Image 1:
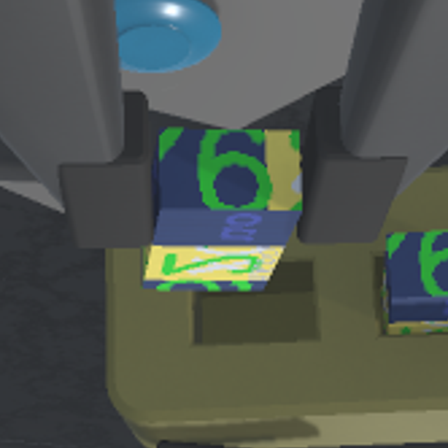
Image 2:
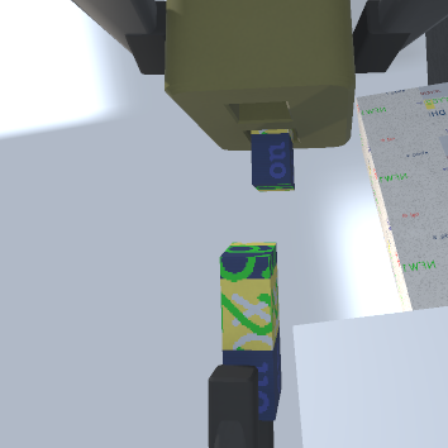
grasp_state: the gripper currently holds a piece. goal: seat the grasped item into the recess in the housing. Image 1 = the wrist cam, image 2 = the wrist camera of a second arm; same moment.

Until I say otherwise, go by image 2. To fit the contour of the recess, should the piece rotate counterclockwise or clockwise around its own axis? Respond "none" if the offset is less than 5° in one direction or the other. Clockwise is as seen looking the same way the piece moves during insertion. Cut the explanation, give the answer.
none

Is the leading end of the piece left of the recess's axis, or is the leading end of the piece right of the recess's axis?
left

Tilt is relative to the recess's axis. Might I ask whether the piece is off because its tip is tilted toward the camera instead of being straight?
Yes

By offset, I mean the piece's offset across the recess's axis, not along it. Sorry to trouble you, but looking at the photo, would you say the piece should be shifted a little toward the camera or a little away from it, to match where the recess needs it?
away

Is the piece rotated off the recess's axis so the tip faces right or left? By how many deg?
1° left

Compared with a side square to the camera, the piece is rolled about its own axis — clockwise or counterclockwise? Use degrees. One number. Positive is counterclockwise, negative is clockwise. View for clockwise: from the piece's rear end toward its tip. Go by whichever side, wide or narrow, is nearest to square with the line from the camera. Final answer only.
8
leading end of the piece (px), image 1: (201, 254)
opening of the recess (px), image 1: (252, 301)
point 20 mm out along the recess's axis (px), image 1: (242, 255)
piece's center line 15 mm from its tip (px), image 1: (216, 212)
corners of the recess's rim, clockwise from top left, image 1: (190, 265), (312, 258), (316, 337), (192, 343)
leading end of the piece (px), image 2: (249, 249)
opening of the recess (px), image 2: (260, 113)
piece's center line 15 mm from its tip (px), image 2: (252, 330)
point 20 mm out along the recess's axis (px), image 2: (262, 211)
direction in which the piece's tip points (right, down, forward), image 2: [-0.03, -1.00, 0.09]
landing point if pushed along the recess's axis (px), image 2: (247, 108)
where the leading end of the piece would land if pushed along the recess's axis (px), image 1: (221, 317)
